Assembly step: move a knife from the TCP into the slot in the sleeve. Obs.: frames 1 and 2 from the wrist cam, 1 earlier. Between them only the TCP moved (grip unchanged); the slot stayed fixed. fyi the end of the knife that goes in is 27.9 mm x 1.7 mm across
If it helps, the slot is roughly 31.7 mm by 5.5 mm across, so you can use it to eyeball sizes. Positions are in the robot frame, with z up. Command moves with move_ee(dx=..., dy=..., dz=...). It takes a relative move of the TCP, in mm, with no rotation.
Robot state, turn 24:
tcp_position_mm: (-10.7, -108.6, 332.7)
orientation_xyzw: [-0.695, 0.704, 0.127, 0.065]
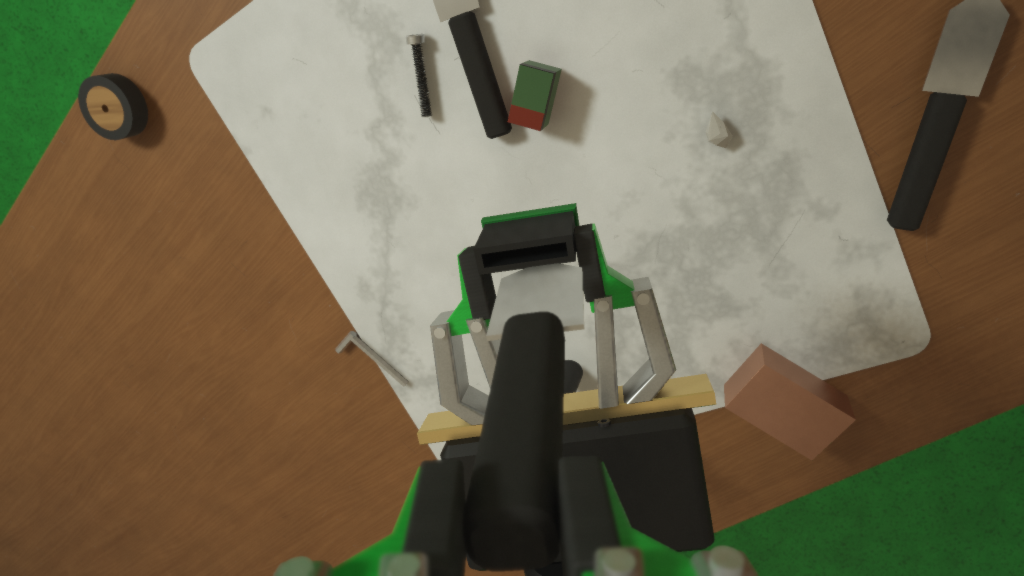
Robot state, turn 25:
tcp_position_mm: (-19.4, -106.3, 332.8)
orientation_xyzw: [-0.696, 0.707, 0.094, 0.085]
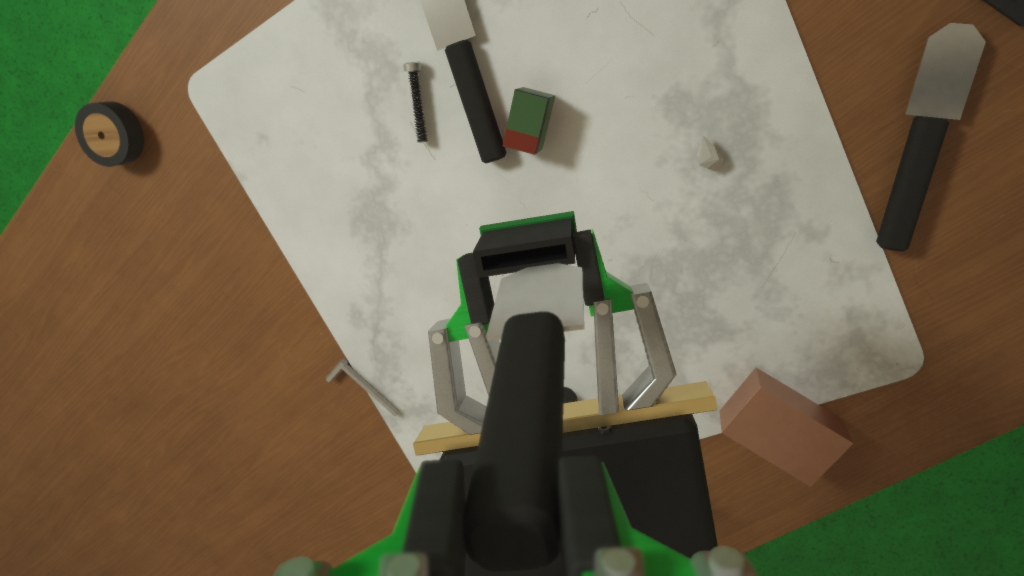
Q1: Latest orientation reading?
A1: [-0.696, 0.707, 0.094, 0.085]

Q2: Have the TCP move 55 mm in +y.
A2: move_ee(dx=0.0, dy=55.0, dz=0.0)
